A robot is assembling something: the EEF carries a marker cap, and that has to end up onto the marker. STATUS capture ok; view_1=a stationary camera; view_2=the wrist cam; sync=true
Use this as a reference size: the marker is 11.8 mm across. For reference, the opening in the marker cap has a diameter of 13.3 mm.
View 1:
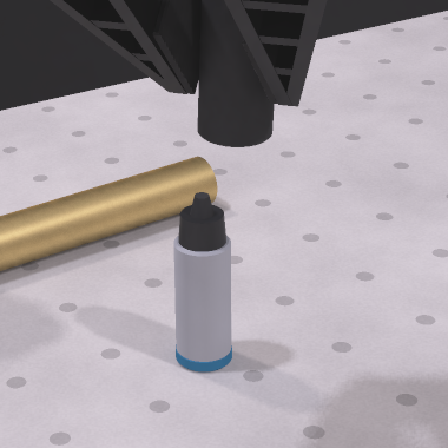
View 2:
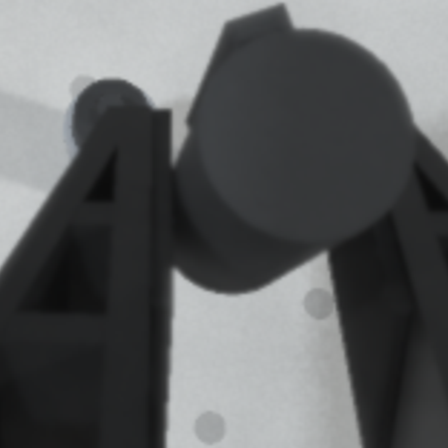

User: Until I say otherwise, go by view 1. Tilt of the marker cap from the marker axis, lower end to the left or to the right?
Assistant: left
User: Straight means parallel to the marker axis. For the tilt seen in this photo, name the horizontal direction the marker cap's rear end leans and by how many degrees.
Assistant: Right, 2°
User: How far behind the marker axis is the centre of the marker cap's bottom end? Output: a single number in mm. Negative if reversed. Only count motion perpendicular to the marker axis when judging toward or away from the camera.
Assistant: -22.1
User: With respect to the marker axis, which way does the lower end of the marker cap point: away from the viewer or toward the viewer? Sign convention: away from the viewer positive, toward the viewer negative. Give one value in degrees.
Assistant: 1
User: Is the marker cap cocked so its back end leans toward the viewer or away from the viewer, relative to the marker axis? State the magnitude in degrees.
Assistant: toward, 1°
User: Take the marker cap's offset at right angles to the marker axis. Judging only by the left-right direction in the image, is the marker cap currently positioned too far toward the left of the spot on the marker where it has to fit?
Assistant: No
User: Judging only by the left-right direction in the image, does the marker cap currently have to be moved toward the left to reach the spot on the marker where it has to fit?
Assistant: Yes
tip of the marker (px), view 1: (201, 195)
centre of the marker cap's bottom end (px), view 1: (234, 131)
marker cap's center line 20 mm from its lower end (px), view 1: (238, 45)
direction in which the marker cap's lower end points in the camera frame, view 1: [0.02, 0.89, 0.45]
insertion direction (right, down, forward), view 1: [0.05, 0.90, 0.43]
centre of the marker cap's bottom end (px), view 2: (230, 220)
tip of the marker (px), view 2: (111, 106)
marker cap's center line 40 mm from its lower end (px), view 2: (289, 152)
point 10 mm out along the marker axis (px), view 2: (109, 88)
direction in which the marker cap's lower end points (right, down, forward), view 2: [-0.06, 0.28, 0.96]
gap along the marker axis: 26.4 mm
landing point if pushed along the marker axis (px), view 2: (214, 249)
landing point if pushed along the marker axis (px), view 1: (234, 239)
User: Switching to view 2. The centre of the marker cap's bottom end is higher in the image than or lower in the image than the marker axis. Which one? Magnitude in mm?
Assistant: lower, 19.0 mm
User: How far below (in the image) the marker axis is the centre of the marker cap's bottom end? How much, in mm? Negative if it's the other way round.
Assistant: 19.0
